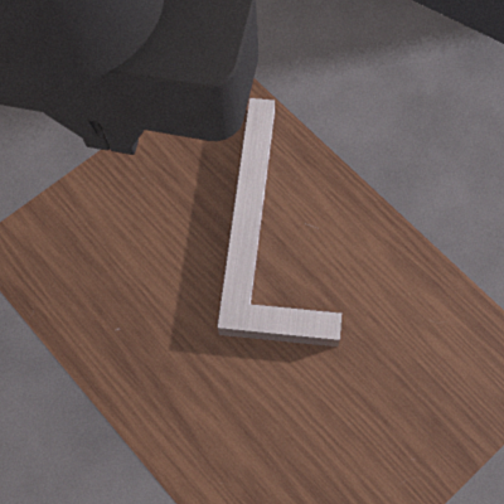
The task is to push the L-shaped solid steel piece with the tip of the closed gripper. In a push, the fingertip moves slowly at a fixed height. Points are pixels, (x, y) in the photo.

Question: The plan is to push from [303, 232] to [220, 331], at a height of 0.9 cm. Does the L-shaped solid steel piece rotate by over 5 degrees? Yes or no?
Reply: Yes
